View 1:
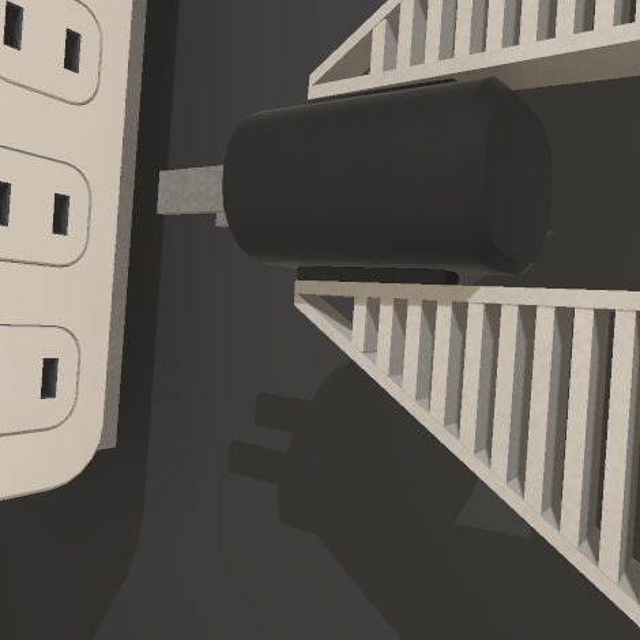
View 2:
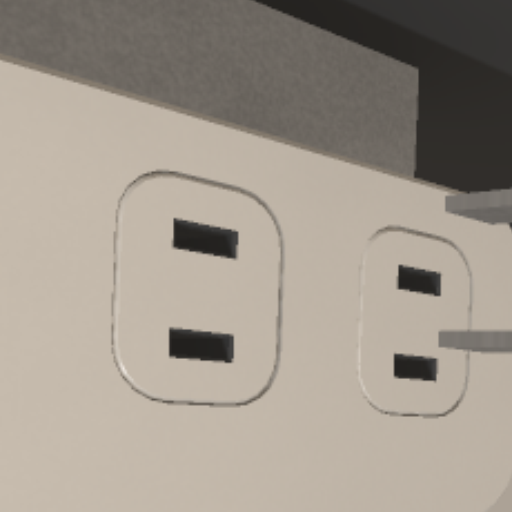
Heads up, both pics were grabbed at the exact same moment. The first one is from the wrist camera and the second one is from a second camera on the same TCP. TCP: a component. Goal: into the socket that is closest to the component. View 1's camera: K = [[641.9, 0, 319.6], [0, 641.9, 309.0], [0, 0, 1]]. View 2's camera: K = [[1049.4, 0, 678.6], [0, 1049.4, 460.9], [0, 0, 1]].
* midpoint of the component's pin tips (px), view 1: (190,200)
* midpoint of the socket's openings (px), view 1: (32,209)
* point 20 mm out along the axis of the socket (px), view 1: (96,205)
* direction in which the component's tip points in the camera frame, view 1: [-0.82, -0.06, 0.56]
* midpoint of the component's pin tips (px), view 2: (463,276)
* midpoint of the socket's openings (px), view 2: (204,292)
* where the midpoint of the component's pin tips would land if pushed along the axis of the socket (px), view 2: (204,290)
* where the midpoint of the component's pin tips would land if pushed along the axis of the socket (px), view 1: (33,209)
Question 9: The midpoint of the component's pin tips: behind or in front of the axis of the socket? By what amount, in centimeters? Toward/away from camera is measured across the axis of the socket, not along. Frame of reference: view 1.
0.0 cm
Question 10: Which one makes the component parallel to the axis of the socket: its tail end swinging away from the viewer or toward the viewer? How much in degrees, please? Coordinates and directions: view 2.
0°
